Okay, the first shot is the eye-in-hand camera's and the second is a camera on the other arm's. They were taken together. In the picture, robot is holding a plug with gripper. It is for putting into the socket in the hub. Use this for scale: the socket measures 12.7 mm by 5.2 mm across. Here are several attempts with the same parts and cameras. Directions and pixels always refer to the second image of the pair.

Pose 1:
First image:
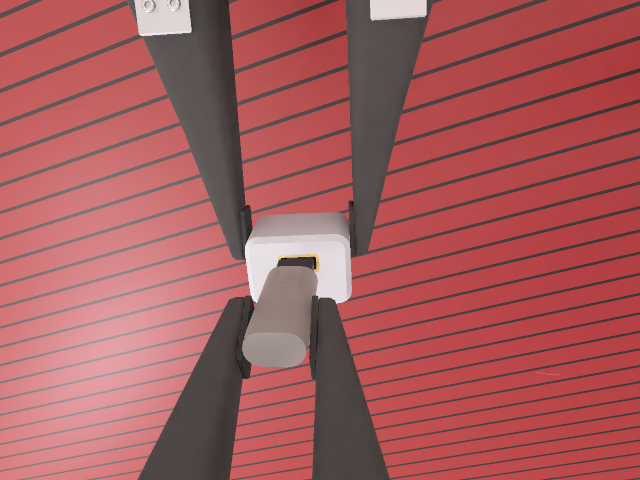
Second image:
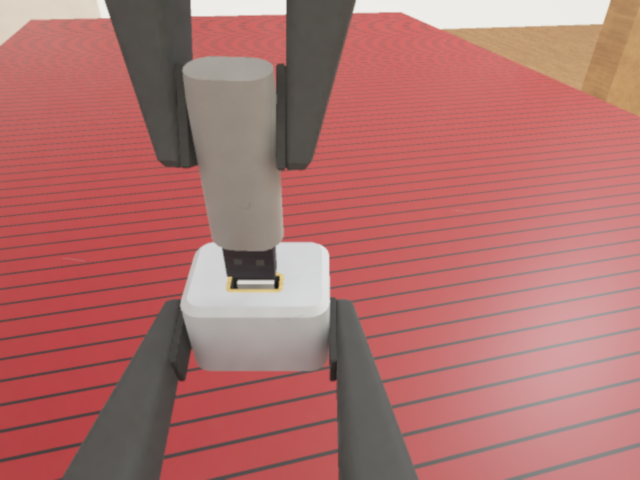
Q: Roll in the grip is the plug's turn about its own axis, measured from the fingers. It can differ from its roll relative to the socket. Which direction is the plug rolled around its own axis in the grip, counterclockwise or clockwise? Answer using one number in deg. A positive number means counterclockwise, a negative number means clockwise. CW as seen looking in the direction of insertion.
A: 0

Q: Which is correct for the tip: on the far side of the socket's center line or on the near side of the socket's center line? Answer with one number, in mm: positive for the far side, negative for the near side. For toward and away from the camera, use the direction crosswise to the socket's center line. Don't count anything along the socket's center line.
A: -3

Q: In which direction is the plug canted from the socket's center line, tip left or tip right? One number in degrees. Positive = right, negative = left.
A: 0

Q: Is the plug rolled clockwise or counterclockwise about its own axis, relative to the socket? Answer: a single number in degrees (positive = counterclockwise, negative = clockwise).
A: -2

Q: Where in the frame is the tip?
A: x=252, y=271

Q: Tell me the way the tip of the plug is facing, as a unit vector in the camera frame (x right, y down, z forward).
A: [-0.01, 0.73, 0.68]

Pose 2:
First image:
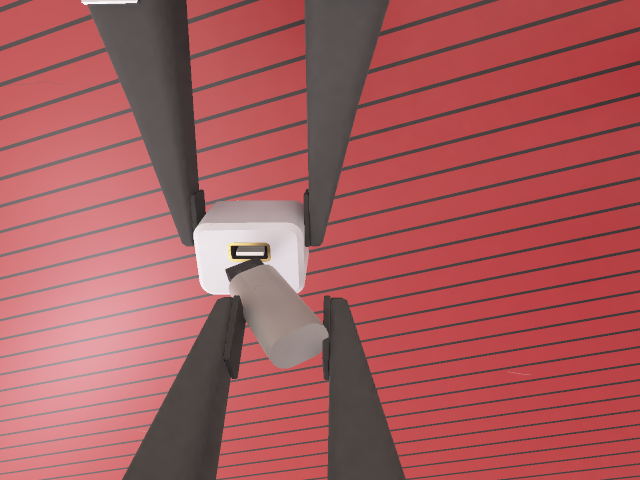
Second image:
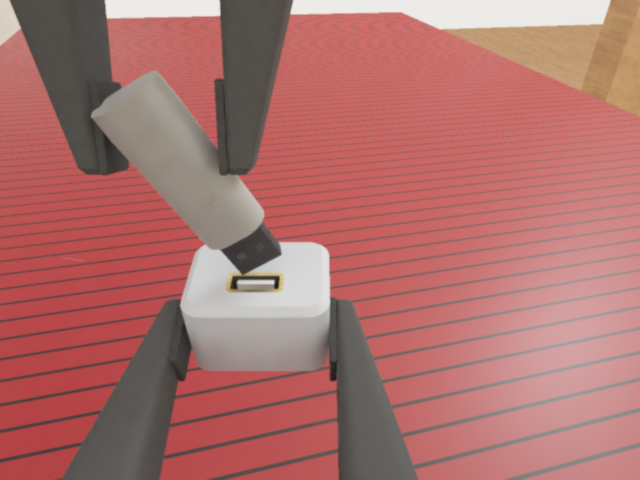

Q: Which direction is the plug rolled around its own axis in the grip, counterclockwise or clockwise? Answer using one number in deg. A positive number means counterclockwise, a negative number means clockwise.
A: 11

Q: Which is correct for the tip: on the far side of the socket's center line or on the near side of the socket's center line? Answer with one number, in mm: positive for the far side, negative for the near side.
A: 4

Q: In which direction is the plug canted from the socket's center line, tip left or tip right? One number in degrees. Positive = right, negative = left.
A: 26

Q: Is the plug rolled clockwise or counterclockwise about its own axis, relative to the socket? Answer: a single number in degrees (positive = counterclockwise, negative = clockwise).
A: 11

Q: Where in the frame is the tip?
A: x=261, y=260

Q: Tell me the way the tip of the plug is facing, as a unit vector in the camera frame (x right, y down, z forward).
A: [0.45, 0.65, 0.61]

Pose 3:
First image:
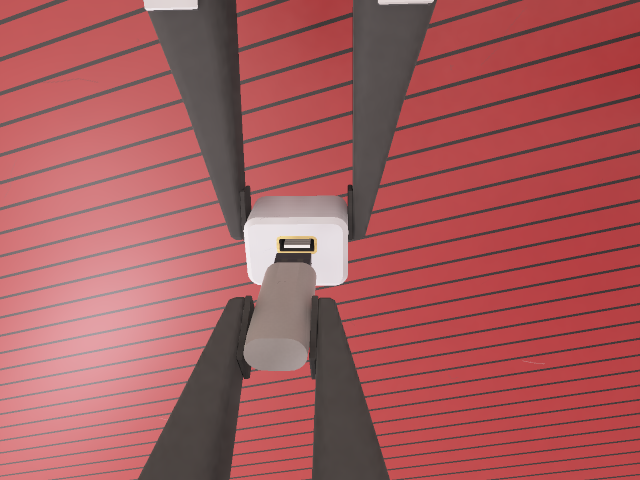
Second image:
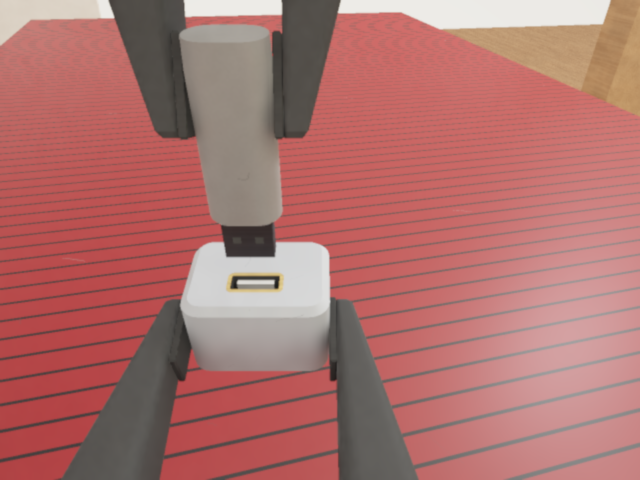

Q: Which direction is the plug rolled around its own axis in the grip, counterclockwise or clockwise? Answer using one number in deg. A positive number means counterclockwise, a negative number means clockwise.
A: 0

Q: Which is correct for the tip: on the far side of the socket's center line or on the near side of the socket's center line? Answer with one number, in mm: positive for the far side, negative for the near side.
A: 0

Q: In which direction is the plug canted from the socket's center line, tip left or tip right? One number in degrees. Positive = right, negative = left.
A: 0

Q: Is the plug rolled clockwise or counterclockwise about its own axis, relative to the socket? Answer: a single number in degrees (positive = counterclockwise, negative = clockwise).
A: 0

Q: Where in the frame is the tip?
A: x=251, y=252

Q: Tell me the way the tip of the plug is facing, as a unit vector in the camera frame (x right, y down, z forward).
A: [0.00, 0.76, 0.65]

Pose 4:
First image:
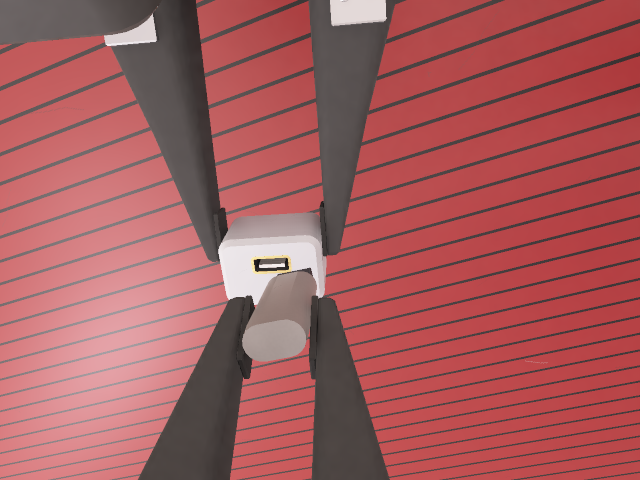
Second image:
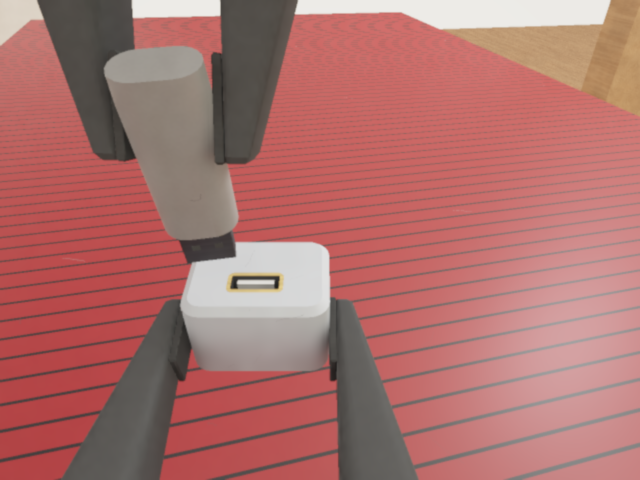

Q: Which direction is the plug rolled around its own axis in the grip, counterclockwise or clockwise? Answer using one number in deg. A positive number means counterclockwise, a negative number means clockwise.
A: 12

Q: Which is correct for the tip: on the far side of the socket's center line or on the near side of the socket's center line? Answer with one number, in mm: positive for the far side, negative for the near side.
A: 2

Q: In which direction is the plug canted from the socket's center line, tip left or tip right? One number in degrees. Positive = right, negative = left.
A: 3

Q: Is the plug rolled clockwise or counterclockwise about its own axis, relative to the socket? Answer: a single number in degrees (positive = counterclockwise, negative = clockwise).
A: 8

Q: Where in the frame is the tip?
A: x=211, y=253

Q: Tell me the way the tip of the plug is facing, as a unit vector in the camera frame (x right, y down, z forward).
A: [0.01, 0.62, 0.79]

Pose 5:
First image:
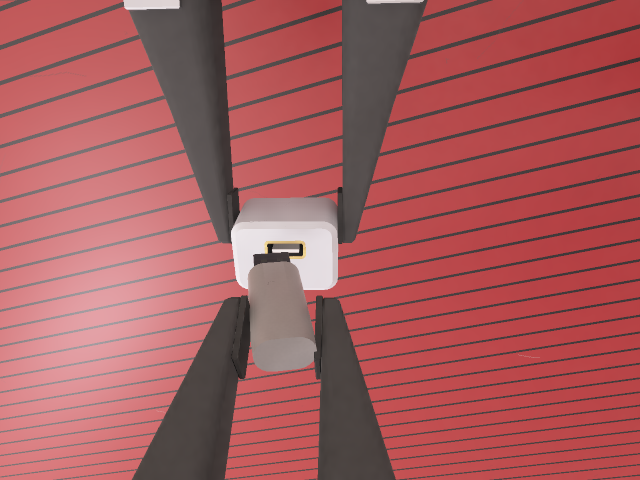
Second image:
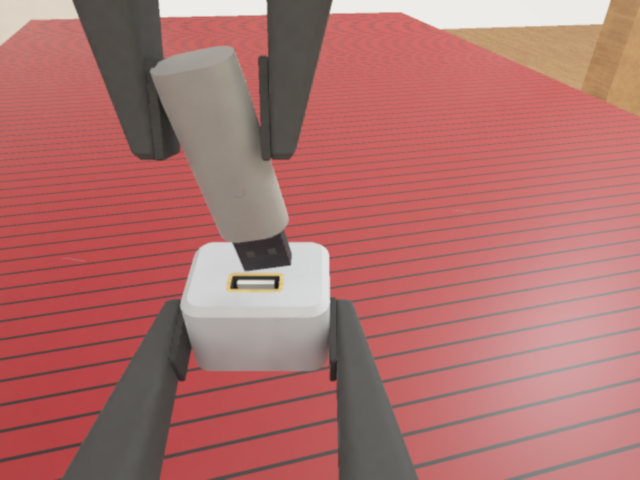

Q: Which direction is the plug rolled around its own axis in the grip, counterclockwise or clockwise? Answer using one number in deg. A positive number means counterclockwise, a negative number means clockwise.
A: -1

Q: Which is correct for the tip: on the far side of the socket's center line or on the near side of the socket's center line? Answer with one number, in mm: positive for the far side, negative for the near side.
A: -1

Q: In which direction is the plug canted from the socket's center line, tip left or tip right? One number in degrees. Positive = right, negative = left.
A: 11

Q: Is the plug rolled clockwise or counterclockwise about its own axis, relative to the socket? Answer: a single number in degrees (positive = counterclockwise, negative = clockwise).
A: -1

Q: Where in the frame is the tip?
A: x=268, y=263

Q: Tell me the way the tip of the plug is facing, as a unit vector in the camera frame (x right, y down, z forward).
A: [0.20, 0.74, 0.65]
